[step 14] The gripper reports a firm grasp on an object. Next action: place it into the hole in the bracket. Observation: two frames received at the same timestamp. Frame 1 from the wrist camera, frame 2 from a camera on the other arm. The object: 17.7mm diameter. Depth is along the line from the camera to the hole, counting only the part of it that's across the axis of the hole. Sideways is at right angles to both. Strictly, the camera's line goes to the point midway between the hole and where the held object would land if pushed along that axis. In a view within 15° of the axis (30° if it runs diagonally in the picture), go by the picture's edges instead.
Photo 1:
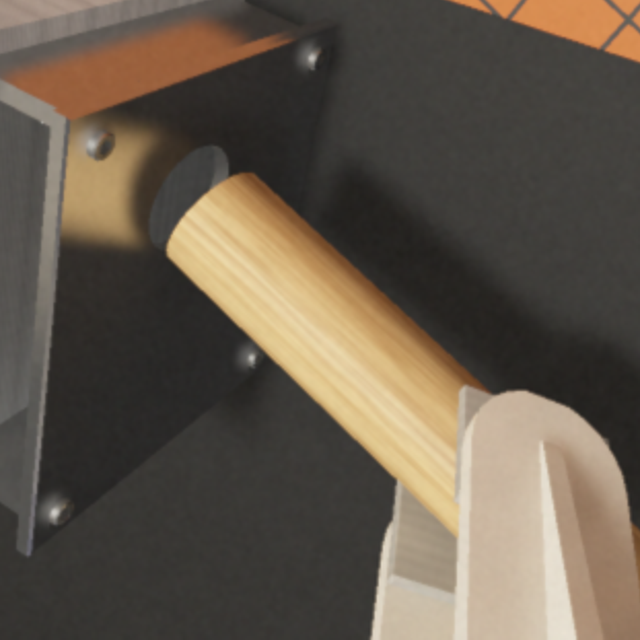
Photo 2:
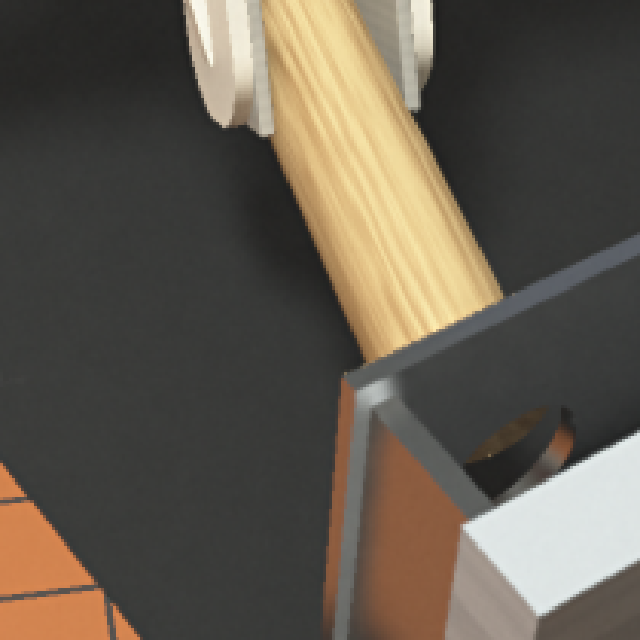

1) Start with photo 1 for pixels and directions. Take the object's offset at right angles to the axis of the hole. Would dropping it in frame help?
No
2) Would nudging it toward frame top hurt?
No
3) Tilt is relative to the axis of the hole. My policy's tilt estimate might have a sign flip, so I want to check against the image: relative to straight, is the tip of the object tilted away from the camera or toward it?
The tip is tilted toward the camera.
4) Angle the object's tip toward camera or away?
away
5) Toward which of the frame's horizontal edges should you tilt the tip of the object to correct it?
Toward the bottom edge
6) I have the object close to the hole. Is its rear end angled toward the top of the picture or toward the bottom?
Bottom
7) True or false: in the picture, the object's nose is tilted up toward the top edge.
True
